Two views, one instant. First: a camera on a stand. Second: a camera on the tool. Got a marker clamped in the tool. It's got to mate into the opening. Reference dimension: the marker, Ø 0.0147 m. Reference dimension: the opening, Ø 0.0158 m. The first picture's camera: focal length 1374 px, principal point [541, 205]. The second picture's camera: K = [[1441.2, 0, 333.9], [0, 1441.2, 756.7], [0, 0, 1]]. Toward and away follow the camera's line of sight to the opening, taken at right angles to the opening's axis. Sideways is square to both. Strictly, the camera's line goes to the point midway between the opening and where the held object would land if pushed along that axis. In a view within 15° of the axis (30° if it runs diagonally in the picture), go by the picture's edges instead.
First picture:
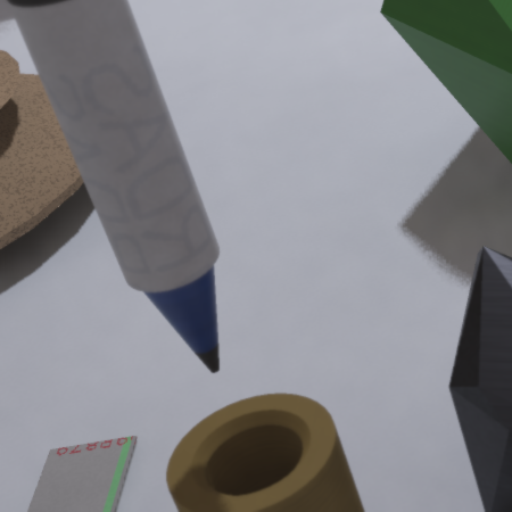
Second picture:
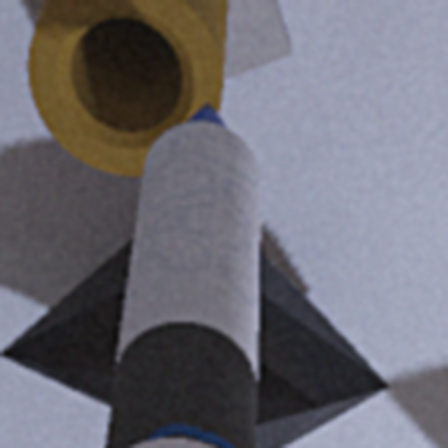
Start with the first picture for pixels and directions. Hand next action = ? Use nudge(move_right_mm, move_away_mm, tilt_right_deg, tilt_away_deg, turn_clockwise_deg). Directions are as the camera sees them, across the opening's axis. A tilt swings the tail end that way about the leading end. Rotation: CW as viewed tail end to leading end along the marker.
nudge(0.5, -11.8, 0, 0, 0)
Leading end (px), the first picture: [215, 370]
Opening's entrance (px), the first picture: [251, 451]
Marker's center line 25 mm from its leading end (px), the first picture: [165, 244]
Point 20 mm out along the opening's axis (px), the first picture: [213, 354]
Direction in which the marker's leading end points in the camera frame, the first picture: [0.17, 0.82, 0.54]
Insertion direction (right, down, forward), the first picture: [0.17, 0.82, 0.54]
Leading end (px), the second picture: [207, 108]
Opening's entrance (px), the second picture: [125, 81]
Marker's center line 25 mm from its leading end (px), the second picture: [201, 192]
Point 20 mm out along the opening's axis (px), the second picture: [114, 143]
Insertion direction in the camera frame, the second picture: [-0.03, -0.73, 0.69]
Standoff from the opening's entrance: 8.9 mm
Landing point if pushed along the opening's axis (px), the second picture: [210, 81]
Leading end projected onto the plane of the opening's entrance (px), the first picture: [231, 410]
